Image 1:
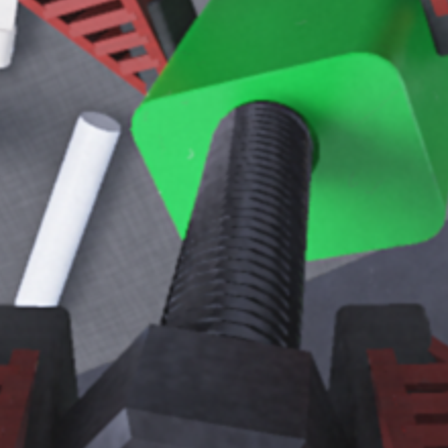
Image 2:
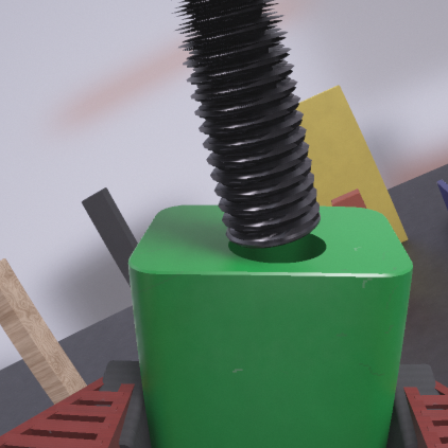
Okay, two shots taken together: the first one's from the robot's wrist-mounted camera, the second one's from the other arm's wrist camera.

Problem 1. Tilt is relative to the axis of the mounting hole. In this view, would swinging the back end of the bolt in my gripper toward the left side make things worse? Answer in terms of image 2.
Yes
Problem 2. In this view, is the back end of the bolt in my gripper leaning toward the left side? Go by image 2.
Yes
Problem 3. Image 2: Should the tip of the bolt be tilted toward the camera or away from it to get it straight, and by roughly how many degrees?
Toward the camera, 6°
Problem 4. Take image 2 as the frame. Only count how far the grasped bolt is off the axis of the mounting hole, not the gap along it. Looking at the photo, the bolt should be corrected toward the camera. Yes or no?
No
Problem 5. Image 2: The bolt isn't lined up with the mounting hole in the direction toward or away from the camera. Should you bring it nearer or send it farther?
Farther
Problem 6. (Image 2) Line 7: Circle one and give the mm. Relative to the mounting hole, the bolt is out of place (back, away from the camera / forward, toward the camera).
Forward, toward the camera, 1.9 mm
